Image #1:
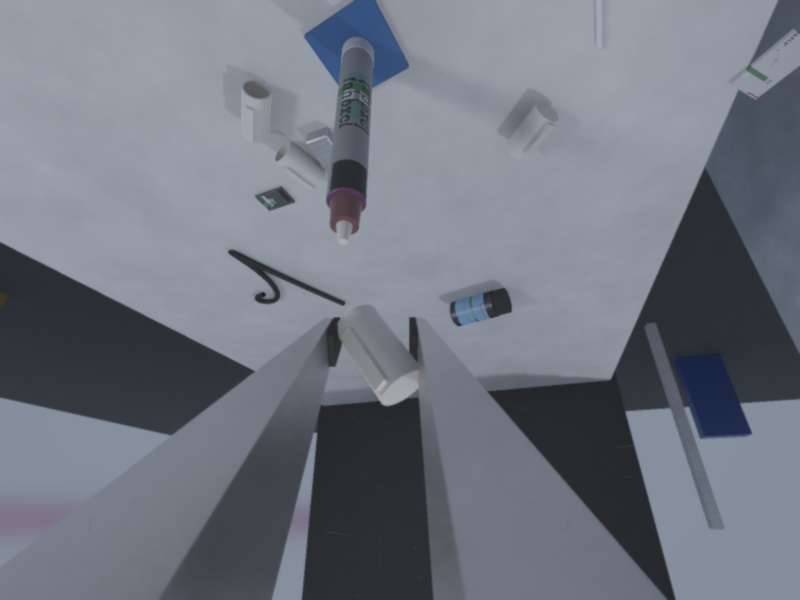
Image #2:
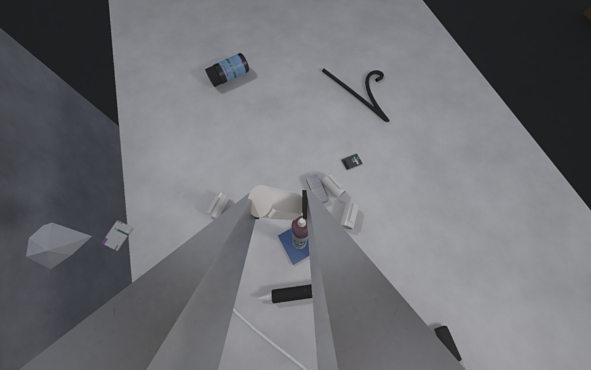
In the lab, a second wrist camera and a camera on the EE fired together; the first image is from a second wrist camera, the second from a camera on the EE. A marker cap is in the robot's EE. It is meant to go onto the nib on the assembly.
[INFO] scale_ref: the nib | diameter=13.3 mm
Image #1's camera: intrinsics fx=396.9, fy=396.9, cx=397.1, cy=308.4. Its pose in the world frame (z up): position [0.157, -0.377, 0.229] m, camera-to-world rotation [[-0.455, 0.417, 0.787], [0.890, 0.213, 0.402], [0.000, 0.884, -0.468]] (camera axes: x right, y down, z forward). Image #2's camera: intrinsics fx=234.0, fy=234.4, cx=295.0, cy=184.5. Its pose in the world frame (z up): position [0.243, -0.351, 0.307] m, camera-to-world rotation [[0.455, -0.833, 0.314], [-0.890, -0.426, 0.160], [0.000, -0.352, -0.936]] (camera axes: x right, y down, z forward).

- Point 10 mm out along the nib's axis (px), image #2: (302, 217)
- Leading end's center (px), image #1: (356, 321)
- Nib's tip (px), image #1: (343, 241)

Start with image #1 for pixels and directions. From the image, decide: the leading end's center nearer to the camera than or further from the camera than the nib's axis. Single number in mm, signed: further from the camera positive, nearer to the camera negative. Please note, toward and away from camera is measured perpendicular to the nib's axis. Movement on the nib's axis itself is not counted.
1

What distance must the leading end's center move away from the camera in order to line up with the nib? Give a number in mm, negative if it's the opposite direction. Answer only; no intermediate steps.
-1
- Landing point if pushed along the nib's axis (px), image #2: (293, 217)

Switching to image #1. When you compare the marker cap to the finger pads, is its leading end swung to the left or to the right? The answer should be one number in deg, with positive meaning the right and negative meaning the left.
-32

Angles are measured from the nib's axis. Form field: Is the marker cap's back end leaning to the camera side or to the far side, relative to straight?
The back end leans 15° to the camera side.

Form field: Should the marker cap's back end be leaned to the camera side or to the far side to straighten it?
The back end should be leaned 15° to the far side.
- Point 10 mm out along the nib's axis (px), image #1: (341, 262)

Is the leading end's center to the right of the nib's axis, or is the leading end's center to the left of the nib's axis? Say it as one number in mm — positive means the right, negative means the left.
7

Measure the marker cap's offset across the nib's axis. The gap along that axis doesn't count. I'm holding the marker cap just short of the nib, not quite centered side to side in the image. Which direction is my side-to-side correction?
Leftward.
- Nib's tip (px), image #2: (302, 220)
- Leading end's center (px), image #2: (292, 205)
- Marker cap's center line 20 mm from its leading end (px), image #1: (385, 362)
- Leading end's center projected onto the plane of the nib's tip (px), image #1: (360, 245)

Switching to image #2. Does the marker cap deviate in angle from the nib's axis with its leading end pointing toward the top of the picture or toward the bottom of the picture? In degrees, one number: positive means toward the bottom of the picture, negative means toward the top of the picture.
-9
